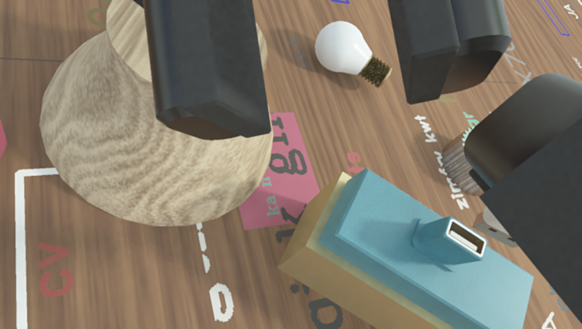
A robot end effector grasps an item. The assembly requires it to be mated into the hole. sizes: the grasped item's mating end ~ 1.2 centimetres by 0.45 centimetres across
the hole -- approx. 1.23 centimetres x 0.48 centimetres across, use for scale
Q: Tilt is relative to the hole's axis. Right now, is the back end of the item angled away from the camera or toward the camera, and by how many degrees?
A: Toward the camera, 17 degrees
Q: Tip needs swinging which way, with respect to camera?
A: Toward the camera.
